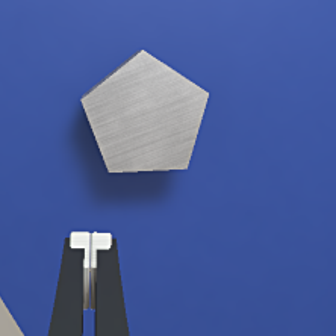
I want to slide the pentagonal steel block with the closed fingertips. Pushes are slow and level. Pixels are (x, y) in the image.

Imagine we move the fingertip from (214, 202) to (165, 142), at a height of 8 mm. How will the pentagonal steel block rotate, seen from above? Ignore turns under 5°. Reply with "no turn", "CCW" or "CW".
no turn
